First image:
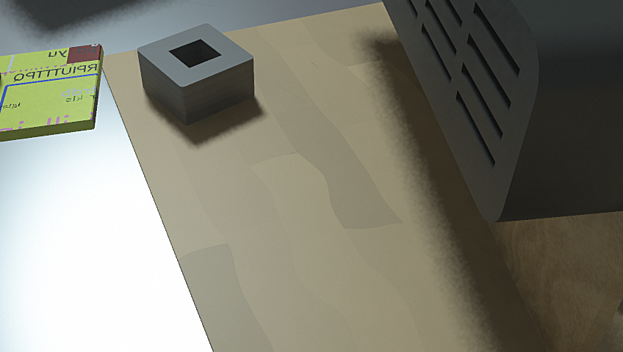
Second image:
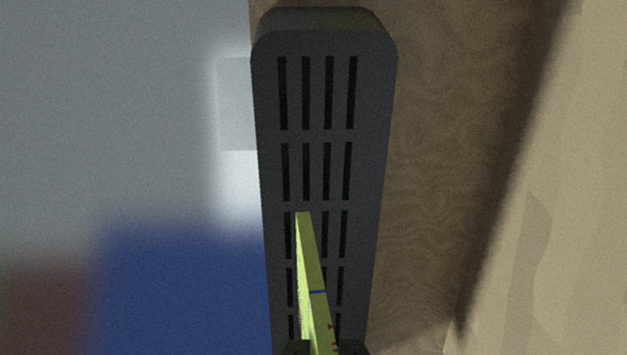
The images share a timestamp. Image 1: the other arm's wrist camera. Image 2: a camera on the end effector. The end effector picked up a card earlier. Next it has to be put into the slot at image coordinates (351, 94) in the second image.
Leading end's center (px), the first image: (98, 83)
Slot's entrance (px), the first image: (474, 128)
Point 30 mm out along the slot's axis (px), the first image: (332, 138)
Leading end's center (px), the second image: (303, 266)
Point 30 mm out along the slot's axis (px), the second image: (365, 141)
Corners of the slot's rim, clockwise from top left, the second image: (349, 55), (358, 55), (353, 129), (345, 129)
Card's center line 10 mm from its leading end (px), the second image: (311, 314)
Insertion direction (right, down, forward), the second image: [-0.05, -0.56, 0.83]
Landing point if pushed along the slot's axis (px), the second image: (297, 94)
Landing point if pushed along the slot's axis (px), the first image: (490, 59)

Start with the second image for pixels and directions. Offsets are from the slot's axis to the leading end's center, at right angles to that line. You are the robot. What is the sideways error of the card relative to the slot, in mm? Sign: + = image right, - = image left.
-16.7 mm

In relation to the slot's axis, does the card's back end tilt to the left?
No

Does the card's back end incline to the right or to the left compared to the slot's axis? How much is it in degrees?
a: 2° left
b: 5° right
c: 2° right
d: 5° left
b

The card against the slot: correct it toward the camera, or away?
away

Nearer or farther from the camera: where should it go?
farther
